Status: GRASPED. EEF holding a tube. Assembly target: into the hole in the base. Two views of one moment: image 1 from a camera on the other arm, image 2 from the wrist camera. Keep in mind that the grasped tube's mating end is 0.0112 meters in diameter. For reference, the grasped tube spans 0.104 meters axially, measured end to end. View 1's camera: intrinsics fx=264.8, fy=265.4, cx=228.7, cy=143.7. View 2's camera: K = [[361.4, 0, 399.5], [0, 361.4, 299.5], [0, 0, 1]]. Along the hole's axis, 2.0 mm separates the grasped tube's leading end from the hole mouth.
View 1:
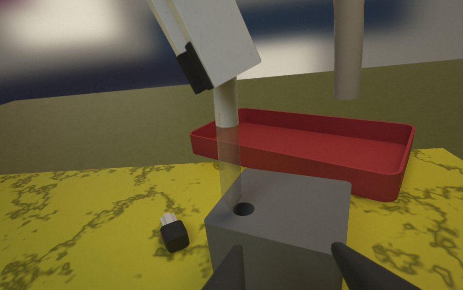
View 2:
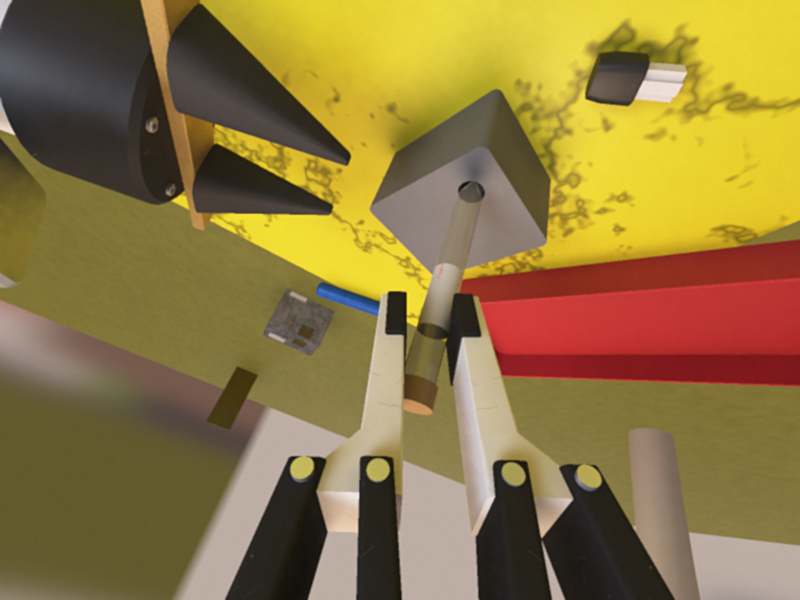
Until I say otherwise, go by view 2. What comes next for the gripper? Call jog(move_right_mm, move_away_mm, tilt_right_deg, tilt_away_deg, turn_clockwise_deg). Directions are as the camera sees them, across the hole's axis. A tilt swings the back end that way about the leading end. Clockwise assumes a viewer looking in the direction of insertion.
jog(-0.1, 6.7, 1, -3, 0)
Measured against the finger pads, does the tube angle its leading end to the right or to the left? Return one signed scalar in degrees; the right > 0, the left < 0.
15
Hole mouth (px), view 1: (243, 209)
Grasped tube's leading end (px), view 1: (232, 209)
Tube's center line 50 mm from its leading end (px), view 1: (227, 126)
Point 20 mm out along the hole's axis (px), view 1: (240, 179)
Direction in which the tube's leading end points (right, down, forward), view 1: [0.06, 0.92, 0.40]
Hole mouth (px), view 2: (471, 192)
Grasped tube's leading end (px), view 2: (473, 183)
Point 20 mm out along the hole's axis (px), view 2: (463, 221)
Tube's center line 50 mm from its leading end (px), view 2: (449, 270)
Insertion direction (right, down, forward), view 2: [0.27, -0.80, 0.53]
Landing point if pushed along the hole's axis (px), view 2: (474, 180)
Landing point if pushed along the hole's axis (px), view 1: (232, 212)
